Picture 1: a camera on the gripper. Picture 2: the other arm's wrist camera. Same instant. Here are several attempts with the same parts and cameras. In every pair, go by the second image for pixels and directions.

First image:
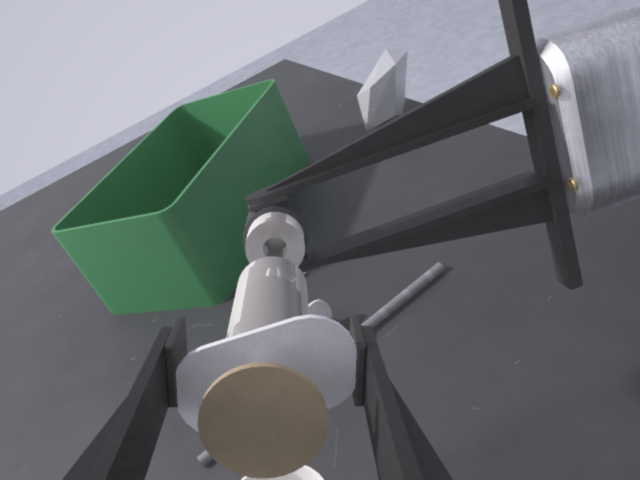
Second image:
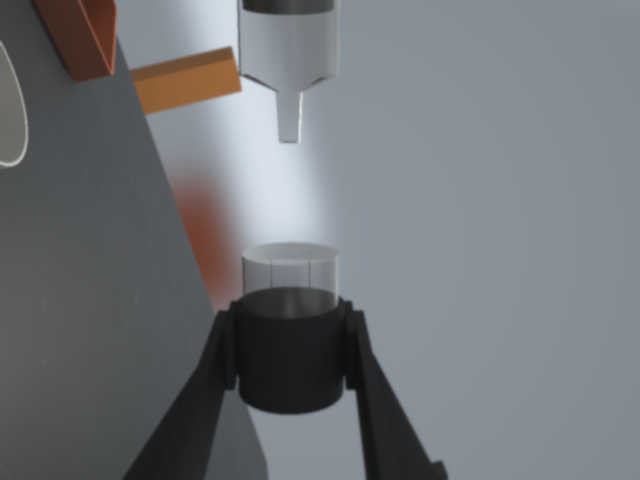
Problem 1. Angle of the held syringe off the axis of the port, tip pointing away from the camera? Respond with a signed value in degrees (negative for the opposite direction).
0
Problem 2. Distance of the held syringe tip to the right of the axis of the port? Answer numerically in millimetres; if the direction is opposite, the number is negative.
0
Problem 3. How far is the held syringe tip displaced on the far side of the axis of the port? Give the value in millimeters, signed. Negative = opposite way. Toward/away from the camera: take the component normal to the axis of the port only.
0
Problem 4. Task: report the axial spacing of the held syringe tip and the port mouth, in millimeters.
22

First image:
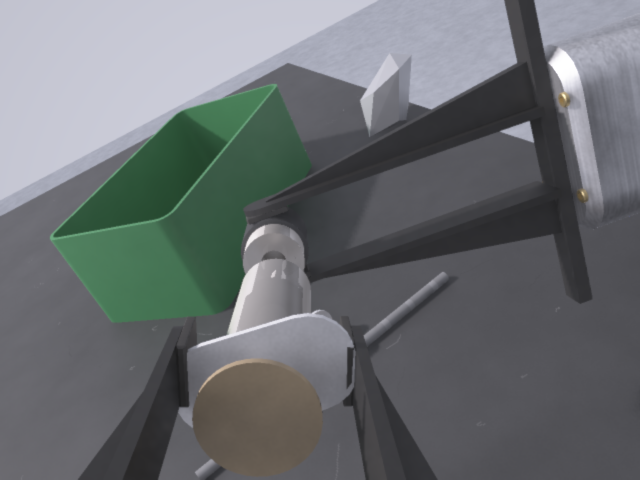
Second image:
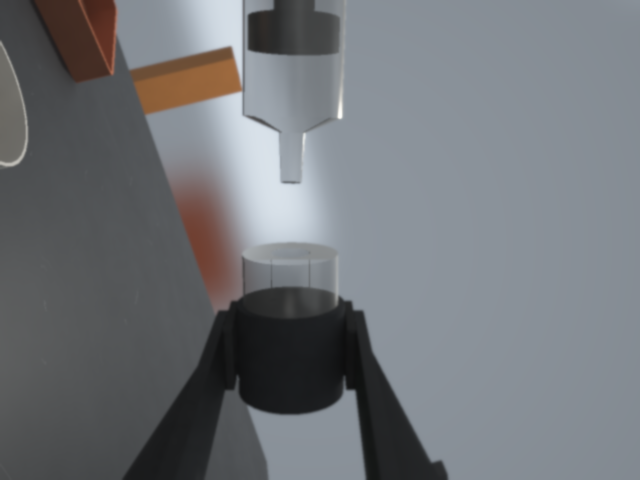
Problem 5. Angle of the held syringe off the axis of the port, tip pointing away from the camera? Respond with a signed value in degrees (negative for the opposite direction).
-1
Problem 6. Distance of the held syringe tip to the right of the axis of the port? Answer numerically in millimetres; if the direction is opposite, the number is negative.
0
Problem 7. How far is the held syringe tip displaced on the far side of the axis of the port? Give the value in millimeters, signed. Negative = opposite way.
-2
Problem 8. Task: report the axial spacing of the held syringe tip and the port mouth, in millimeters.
15

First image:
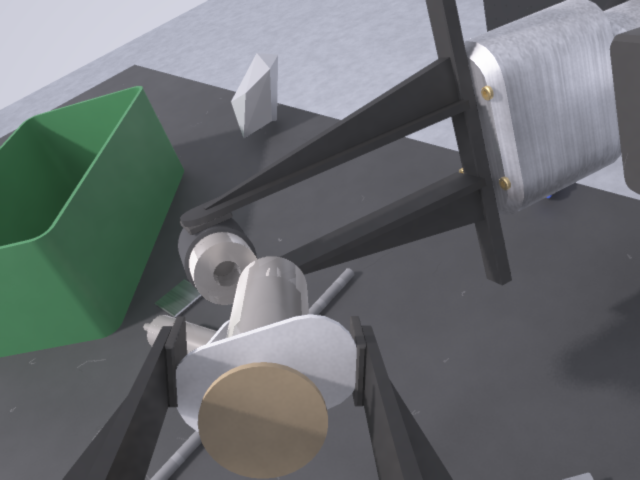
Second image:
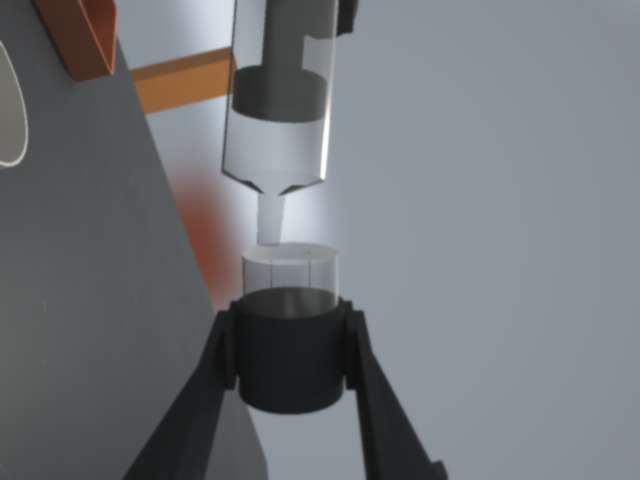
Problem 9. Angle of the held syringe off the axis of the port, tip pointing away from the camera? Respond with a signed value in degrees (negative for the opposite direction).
-14
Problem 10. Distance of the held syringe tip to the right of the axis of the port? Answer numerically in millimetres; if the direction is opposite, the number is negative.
-4
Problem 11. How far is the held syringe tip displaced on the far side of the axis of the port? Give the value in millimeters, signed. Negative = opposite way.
-12
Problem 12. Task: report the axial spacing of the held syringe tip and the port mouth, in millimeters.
4

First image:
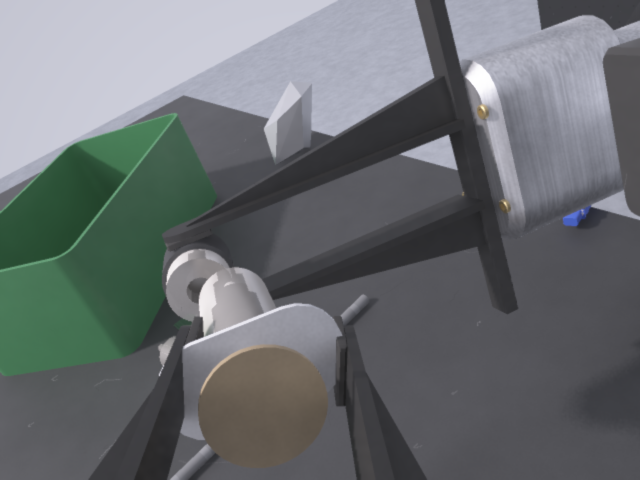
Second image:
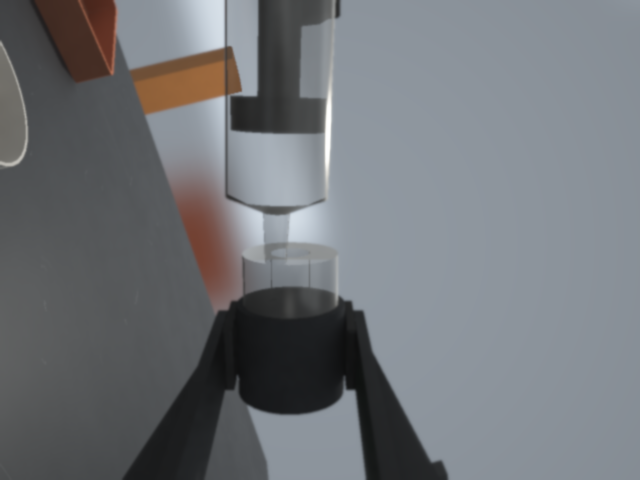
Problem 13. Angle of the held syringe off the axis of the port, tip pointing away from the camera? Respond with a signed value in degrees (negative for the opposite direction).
+1
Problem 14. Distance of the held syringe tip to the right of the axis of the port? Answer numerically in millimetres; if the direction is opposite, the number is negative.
-3
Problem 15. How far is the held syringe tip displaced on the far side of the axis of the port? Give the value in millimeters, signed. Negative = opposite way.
-8
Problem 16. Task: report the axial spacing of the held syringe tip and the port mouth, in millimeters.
0

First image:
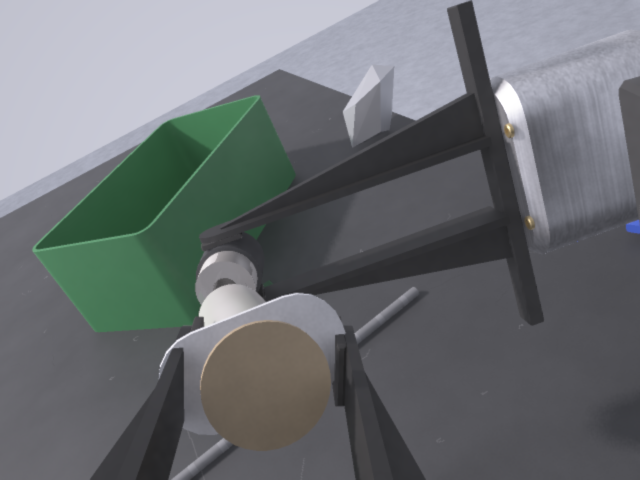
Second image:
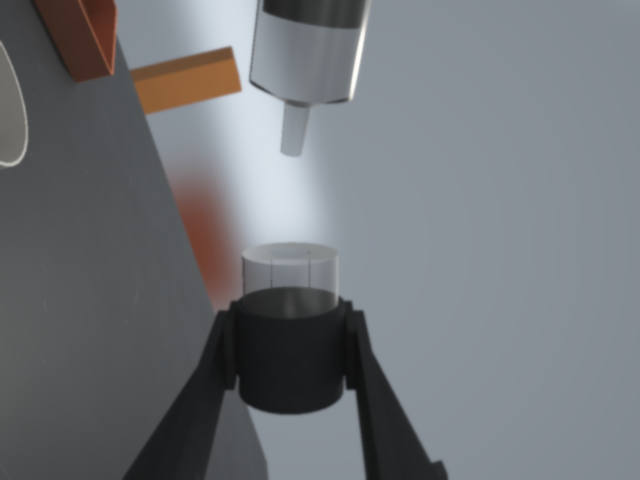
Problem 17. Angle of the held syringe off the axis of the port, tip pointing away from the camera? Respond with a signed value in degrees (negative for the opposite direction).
+15
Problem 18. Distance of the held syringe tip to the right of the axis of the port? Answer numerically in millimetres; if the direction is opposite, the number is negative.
0
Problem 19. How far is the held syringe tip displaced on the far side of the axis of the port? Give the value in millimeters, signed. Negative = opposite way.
-4
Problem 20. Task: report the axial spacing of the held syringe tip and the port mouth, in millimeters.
21
